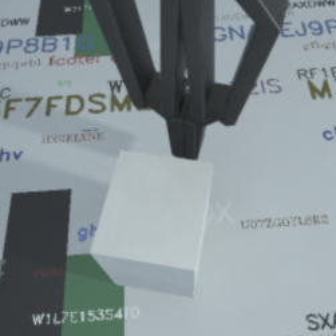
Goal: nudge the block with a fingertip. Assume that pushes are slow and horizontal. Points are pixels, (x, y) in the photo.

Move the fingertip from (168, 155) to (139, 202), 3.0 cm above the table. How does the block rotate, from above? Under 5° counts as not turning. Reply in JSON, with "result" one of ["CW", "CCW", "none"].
{"result": "CCW"}
